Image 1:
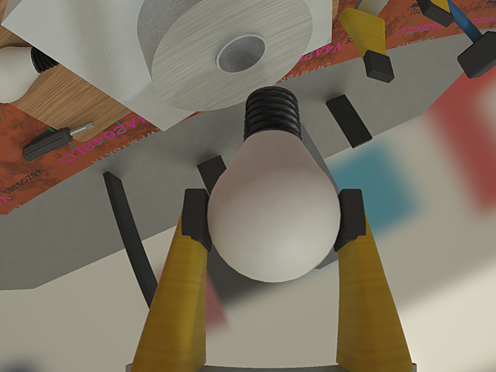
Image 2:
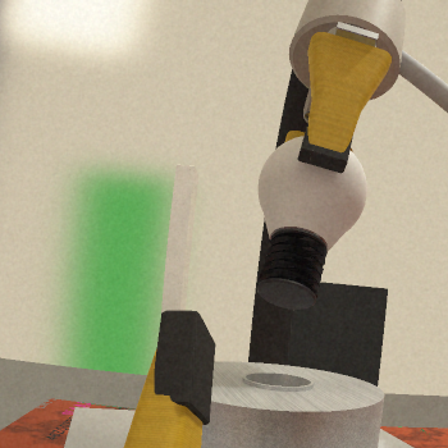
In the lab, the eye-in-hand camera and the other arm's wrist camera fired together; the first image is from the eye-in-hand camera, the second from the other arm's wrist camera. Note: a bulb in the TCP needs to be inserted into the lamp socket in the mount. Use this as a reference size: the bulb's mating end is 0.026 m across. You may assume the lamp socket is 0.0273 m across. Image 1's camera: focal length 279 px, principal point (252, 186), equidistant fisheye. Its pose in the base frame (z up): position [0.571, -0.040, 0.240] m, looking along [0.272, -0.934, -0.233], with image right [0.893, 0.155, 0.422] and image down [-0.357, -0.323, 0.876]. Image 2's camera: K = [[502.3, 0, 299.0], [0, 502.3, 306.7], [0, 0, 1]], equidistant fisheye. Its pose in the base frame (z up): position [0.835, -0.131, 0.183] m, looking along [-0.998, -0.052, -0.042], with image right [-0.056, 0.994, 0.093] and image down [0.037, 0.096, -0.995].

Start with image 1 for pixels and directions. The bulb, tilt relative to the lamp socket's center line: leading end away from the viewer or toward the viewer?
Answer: away

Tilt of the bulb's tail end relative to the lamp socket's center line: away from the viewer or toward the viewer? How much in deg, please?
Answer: toward, 19°

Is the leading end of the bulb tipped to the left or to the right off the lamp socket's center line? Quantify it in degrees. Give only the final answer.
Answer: right, 21°

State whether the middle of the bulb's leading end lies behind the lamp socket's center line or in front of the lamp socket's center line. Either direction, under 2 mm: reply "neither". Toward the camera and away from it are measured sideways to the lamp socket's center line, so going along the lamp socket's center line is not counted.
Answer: neither

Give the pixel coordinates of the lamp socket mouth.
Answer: (242, 55)

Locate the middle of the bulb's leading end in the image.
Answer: (271, 103)

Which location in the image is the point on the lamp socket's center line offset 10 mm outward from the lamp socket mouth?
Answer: (250, 67)

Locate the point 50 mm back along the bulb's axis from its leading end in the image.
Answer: (273, 199)

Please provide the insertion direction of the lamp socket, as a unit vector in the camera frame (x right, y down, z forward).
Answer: [-0.42, -0.88, 0.23]

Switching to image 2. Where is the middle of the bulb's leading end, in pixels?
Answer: (285, 296)

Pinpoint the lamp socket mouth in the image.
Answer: (278, 379)

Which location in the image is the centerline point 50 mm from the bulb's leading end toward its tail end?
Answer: (309, 200)

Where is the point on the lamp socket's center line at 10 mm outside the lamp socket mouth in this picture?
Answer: (280, 355)

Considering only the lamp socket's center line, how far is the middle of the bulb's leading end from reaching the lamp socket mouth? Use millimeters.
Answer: 34.7 mm

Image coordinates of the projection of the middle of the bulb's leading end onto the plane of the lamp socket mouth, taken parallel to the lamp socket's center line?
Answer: (278, 379)

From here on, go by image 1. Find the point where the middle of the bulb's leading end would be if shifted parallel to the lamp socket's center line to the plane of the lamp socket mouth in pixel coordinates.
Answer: (242, 55)

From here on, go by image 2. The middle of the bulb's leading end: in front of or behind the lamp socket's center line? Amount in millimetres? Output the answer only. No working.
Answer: in front, 0.1 mm

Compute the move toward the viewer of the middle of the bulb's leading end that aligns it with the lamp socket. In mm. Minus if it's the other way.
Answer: -0.1
